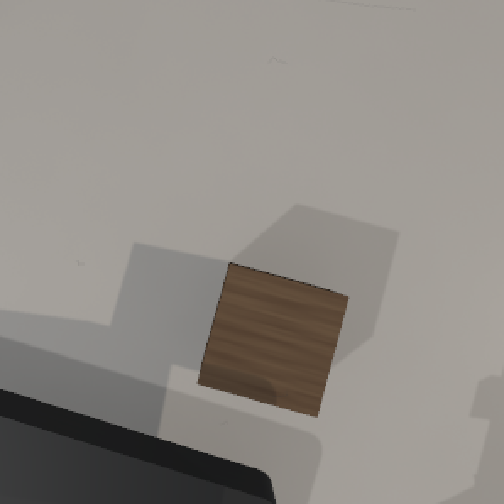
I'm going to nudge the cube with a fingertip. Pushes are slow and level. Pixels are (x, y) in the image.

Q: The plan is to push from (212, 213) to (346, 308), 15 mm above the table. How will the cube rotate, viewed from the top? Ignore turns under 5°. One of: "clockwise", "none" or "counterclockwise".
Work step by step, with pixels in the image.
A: In the image, it goes mostly right.
The center of mass is at (269, 332).
The push's line passes above the center of mass.
Pushing right, above the center of mass, turns it clockwise.
Answer: clockwise
